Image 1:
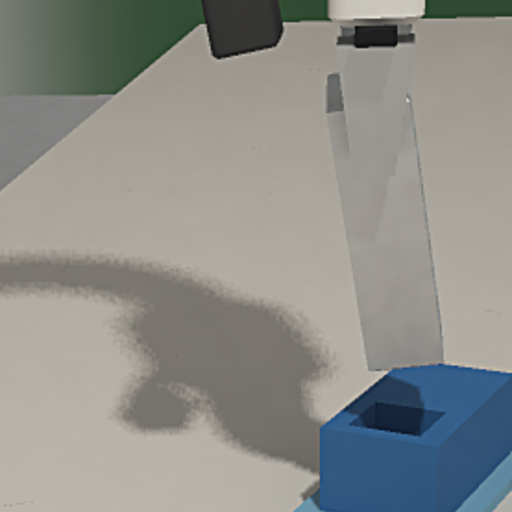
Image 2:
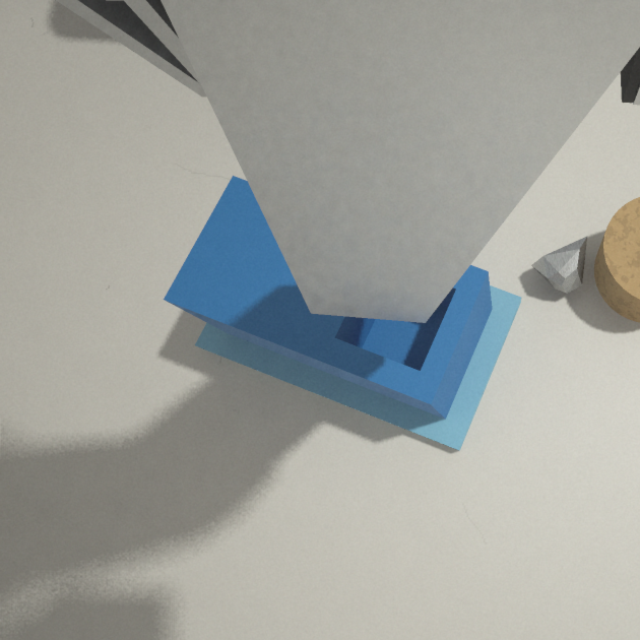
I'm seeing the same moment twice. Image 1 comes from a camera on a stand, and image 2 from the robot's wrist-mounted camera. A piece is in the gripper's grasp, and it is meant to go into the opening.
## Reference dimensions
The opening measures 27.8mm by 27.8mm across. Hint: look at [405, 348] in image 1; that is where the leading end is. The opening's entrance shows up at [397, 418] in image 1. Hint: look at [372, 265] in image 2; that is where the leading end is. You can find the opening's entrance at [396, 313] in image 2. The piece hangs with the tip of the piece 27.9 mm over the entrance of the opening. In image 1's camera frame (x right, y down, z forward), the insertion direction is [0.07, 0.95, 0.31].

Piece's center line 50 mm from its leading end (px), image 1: [388, 234]
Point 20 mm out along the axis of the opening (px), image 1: [398, 368]
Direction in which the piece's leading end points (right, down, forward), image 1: [0.27, 0.80, 0.53]
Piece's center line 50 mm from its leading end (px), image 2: [381, 174]
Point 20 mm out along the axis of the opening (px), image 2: [379, 287]
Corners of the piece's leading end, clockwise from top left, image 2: [321, 210], [423, 224], [420, 318], [317, 309]
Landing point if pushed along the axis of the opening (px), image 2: [397, 305]
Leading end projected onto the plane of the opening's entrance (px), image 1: [403, 419]
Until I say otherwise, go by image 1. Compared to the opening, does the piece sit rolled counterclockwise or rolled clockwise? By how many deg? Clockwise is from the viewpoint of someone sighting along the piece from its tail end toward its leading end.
Counterclockwise, 21°
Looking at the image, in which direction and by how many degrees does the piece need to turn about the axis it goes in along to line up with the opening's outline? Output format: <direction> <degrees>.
clockwise 21
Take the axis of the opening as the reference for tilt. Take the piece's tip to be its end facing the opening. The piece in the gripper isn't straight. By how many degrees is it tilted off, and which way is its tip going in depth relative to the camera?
18°, tip away from the camera
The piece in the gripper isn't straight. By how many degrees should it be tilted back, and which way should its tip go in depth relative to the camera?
18°, tip toward the camera
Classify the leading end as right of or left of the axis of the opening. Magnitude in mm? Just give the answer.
Right, 2.4 mm
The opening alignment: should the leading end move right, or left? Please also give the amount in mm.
Left, 2.4 mm
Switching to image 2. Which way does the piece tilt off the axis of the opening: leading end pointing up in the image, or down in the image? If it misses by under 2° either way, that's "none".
Up
